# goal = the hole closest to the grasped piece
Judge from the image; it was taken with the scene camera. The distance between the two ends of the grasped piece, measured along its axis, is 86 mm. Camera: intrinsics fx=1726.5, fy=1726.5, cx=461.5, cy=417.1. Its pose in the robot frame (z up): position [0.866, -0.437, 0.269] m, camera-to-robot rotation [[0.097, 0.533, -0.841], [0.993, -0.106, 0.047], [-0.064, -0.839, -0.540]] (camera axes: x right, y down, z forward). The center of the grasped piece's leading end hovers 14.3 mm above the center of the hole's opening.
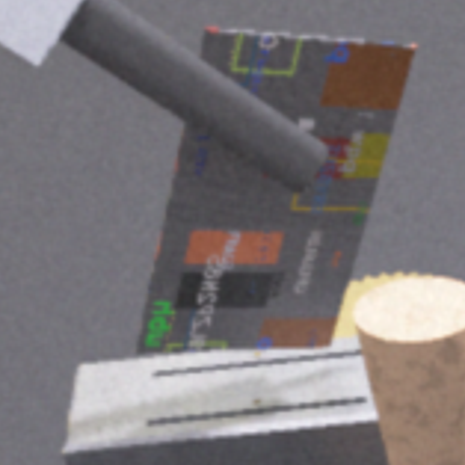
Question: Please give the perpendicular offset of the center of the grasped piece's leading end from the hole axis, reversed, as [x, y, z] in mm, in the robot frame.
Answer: [7.2, 3.6, 0.0]
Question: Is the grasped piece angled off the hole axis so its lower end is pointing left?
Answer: yes
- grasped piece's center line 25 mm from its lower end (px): (256, 266)
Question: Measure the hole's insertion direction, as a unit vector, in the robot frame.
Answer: [0.00, 0.00, -1.00]
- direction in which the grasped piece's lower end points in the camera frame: [-0.28, 0.81, 0.51]
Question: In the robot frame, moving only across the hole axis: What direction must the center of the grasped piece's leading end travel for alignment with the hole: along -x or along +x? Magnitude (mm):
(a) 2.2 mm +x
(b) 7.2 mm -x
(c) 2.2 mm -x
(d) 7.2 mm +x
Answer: d
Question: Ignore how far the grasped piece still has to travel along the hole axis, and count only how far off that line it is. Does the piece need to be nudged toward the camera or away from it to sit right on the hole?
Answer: Toward it
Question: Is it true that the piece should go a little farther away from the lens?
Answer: No
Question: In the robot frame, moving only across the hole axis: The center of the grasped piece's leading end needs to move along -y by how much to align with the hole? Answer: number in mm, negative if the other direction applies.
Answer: -3.6
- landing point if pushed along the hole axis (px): (243, 398)
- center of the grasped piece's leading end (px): (235, 350)
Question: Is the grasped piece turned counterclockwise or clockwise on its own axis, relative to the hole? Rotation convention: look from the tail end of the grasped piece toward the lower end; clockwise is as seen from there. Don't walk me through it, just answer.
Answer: counterclockwise
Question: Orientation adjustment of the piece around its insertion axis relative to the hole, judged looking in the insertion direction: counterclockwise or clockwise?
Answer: clockwise
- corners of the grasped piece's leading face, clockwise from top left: (139, 351), (324, 347), (325, 349), (141, 354)
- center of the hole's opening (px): (256, 411)
